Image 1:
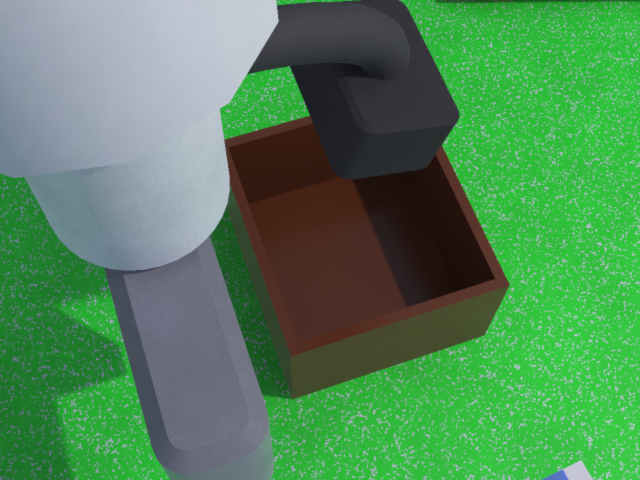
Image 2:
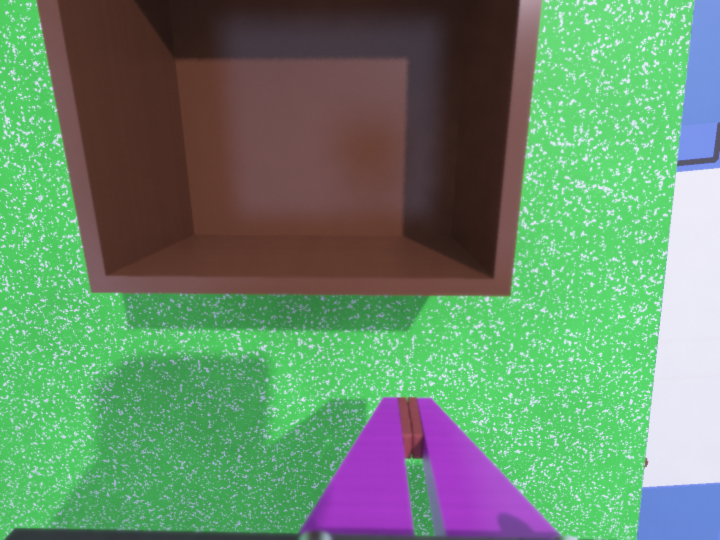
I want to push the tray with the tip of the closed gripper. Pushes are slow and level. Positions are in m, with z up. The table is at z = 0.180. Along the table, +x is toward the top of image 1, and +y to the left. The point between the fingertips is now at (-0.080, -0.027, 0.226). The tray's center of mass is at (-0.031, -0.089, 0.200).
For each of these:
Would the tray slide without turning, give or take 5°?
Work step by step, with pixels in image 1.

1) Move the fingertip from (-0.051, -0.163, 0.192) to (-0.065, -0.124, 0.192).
Center of mass: (353, 247)
Path: (533, 301) to (441, 331)
Looking along the push, its line passes 0.043 m left of the center of mass.
Pushing on the left turns it clockwise.
Answer: No.
